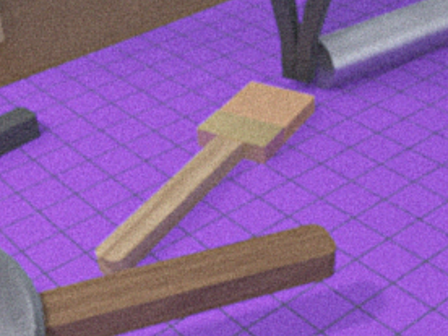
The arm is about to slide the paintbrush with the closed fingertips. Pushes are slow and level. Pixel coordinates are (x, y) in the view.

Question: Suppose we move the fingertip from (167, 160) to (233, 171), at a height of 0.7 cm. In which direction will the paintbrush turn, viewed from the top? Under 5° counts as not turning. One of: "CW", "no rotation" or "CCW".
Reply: CCW
